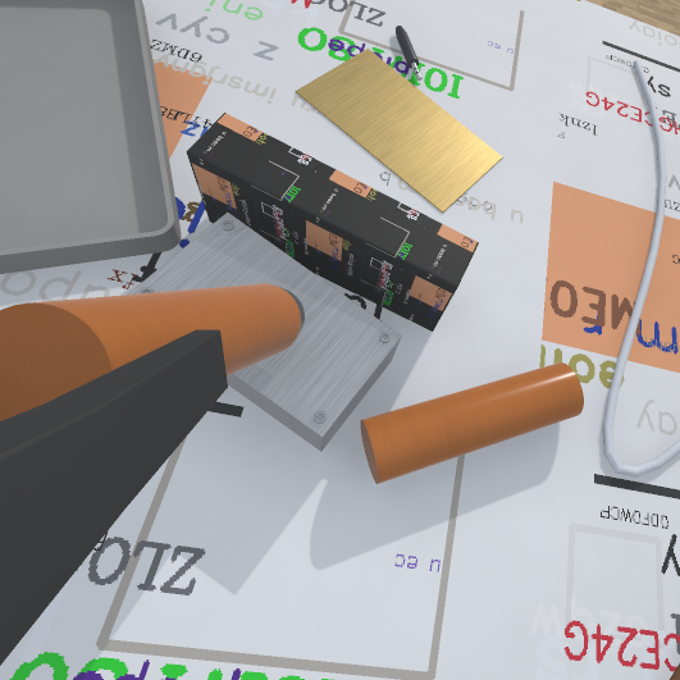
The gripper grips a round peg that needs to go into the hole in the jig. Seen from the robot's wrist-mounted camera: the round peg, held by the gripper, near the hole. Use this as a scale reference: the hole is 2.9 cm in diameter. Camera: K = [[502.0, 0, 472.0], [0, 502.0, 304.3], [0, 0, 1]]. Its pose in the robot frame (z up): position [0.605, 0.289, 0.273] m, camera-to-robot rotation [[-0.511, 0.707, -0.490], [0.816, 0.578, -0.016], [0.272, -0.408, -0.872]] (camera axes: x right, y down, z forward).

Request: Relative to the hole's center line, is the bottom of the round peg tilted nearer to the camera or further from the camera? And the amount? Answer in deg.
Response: 24° further
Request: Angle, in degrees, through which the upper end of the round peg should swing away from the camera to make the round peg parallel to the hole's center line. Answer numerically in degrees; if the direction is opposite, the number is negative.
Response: 24
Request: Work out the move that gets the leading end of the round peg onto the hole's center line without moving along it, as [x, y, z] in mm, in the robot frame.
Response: [-4.3, -3.1, 0.0]
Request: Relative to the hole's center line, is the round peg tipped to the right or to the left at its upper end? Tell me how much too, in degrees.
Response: 23° left
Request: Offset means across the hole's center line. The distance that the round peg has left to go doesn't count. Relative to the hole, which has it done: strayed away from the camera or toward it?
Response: toward
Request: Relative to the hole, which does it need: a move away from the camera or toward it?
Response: away
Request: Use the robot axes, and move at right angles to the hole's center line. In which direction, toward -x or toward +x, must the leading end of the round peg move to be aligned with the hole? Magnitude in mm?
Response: 4.3 mm -x
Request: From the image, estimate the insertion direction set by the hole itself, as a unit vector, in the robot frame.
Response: [0.00, 0.00, -1.00]
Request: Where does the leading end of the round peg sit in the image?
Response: (265, 319)
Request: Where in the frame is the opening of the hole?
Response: (268, 316)
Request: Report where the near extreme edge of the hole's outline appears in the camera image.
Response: (275, 348)
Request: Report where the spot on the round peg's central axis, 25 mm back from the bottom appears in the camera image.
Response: (235, 327)
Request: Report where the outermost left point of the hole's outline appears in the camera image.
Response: (231, 324)
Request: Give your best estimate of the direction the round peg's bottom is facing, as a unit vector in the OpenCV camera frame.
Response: [0.00, -0.08, 1.00]
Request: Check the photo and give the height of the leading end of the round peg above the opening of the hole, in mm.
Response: 9.7
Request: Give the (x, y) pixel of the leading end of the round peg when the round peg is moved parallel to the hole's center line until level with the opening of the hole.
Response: (267, 328)
